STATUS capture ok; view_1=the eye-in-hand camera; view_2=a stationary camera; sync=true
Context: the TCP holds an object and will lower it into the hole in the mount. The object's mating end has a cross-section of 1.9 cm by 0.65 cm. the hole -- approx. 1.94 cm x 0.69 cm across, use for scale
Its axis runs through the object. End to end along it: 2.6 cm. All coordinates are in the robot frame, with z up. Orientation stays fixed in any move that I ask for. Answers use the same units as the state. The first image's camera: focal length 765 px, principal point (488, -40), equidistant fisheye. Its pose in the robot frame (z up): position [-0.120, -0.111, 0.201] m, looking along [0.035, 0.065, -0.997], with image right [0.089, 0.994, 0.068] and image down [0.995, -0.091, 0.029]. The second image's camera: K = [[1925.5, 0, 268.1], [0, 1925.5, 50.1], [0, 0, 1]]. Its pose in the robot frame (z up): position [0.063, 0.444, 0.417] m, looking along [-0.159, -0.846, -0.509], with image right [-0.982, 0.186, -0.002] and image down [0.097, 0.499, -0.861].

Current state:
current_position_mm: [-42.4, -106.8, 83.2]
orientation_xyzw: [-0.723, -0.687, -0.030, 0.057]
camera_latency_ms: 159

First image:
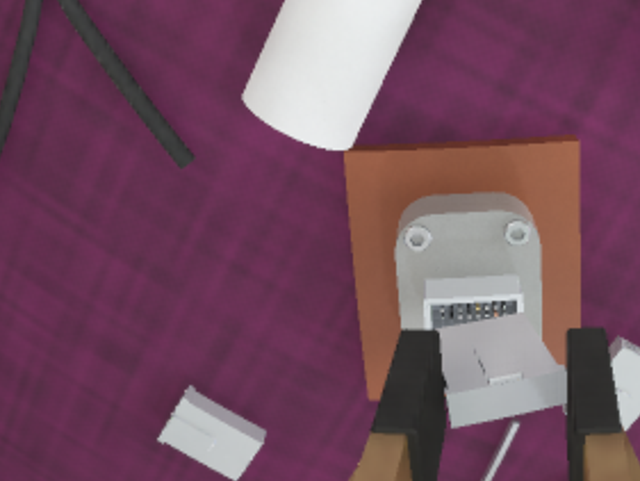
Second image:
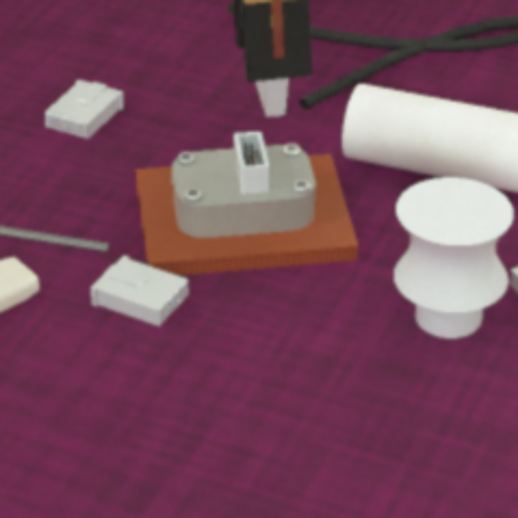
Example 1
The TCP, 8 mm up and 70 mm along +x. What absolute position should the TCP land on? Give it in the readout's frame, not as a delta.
[27.6, -106.8, 91.2]
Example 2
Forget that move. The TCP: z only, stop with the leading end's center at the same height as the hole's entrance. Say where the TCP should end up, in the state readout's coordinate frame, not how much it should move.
[-42.4, -106.8, 62.6]
